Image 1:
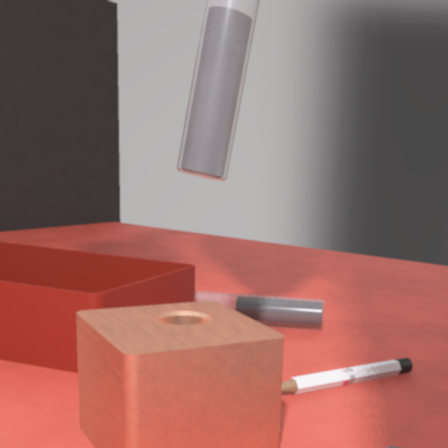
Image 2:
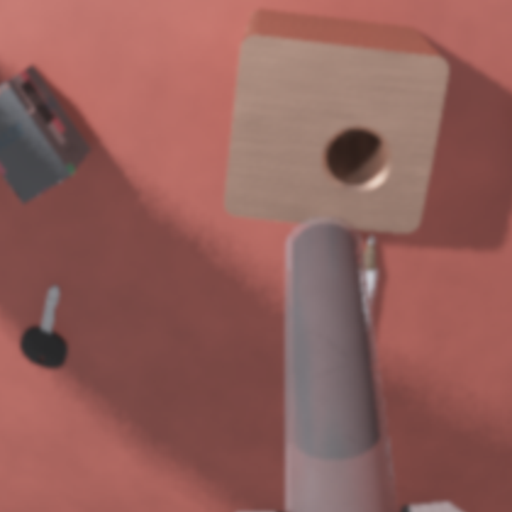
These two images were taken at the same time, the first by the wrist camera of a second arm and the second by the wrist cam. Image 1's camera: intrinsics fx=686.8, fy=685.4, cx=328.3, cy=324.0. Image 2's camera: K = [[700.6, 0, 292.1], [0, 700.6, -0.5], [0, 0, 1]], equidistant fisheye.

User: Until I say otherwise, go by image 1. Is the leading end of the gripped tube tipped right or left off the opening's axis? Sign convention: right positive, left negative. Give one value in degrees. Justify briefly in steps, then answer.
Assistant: Leading end at [201, 176]
50 mm back along its center line: [224, 50]
If it were straight, that would be at [203, 44]
The difference has a component of 21.2 px right
At about 2.6 px/mm, that's 21.2 / 2.6 = 8.2 mm
Its tail end leans asin(8.2 / 50) = 9° that way, so its leading end points left
Final answer: -9
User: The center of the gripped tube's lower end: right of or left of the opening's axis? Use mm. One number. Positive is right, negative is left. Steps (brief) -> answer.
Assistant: Leading end at [201, 176], opening at [183, 317]
Gap along the axis ≈ 62.6 mm
Pushed straight in, it lands at [199, 325]
Its miss has a component of 15.8 px right
Scale that way ≈ 2.34 px/mm
Offset = 15.8 / 2.34 = 6.8 mm
Final answer: +6.8
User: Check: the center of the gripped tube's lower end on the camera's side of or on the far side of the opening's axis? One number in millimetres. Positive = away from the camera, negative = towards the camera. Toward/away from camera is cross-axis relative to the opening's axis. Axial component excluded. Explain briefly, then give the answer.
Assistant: Image 1: leading end at [201, 176], opening at [183, 317]
Image 2: leading end at [324, 243], opening at [357, 159]
Let g be the gap along the axis, d the offset away from image 1's camera, and s the offset to the right in image 1
s ≈ 6.7 mm
In image 1 it looks 57.5 mm out along the axis: 0.97 g + 0.25 d = 57.5
In image 2 it looks -13.9 mm across the axis (right is positive): 0.72 d - 0.7 s = -13.9
Solving: g = 62.6 mm, d = -12.8 mm
Final answer: -12.8
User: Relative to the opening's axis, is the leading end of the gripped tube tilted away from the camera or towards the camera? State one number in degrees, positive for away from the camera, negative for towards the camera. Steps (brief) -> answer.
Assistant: If it were straight, the gripped tube would be seen about 87° from end-on
It's seen about 93° from end-on
Its tail end leans 93 - 87 = 6° away from the camera, so its leading end points towards the camera
Final answer: -6
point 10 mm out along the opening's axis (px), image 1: [183, 295]
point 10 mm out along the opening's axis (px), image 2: [359, 170]
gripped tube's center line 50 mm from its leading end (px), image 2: [333, 387]
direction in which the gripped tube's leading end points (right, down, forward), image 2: [-0.01, -0.34, 0.94]
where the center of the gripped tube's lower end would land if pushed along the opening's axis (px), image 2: [316, 158]
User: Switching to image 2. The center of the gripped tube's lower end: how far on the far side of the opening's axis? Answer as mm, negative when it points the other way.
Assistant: -3.1
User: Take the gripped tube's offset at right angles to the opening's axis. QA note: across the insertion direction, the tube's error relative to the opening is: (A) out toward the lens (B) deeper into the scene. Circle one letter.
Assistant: A
